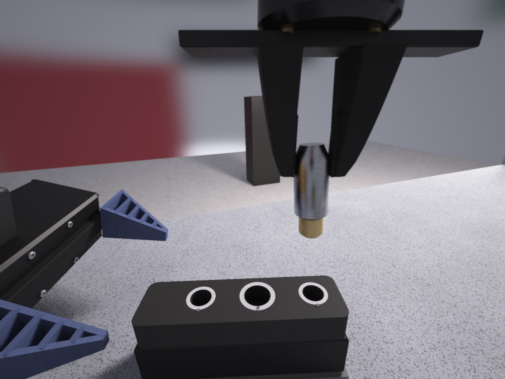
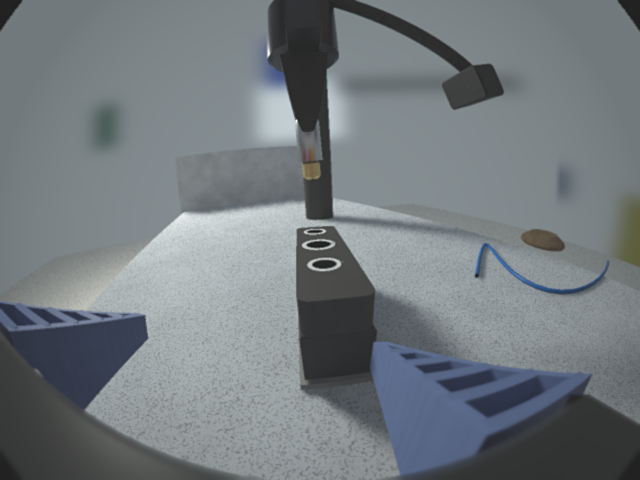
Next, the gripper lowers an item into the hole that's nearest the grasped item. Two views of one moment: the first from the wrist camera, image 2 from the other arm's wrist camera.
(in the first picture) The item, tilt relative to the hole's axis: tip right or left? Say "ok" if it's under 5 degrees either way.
ok

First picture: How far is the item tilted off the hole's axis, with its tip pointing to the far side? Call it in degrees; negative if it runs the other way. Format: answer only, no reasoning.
-2

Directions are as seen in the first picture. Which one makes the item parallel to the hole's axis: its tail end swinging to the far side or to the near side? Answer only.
near side

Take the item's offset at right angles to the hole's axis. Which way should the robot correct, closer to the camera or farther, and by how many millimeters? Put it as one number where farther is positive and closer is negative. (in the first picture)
+1.5 mm

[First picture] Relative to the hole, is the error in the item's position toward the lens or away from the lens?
Toward the lens
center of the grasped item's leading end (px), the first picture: (310, 234)
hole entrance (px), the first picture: (313, 292)
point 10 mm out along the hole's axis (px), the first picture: (314, 280)
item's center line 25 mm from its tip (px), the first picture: (310, 193)
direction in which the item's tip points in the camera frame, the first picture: [0.07, 0.95, 0.31]
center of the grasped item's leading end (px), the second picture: (312, 178)
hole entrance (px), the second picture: (314, 231)
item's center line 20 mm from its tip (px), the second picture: (309, 153)
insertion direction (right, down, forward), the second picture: [0.05, 0.96, 0.28]
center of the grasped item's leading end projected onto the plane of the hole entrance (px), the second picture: (315, 232)
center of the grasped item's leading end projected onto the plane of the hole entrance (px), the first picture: (305, 293)
